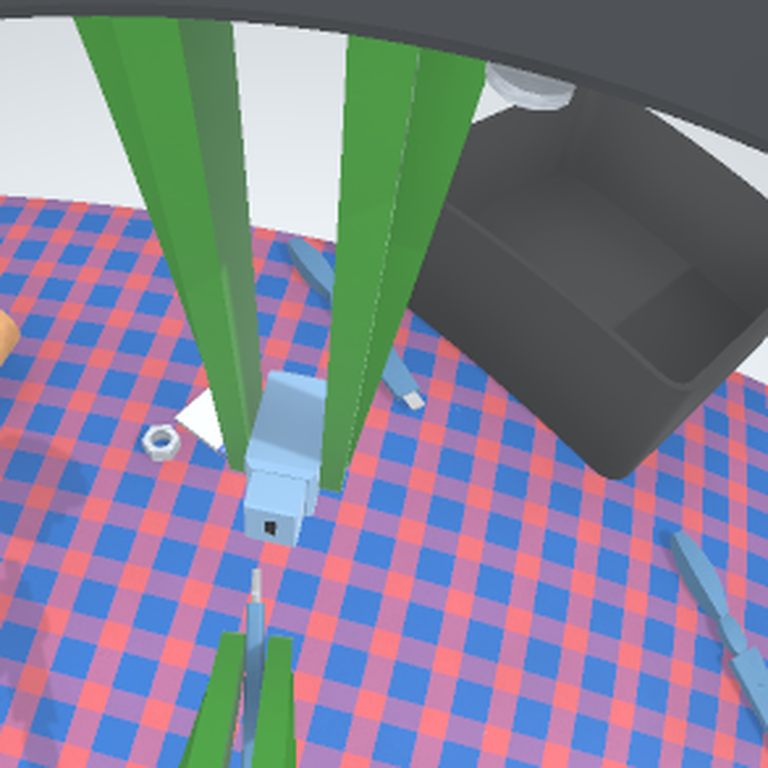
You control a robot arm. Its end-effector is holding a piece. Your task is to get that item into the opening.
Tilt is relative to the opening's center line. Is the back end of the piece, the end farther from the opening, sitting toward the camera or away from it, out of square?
Away from it

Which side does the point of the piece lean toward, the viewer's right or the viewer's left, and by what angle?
The viewer's left, 14°

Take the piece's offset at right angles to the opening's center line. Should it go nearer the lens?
Yes

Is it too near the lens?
No

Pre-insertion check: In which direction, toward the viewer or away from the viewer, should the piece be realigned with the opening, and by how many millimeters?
Toward the viewer, 2.7 mm
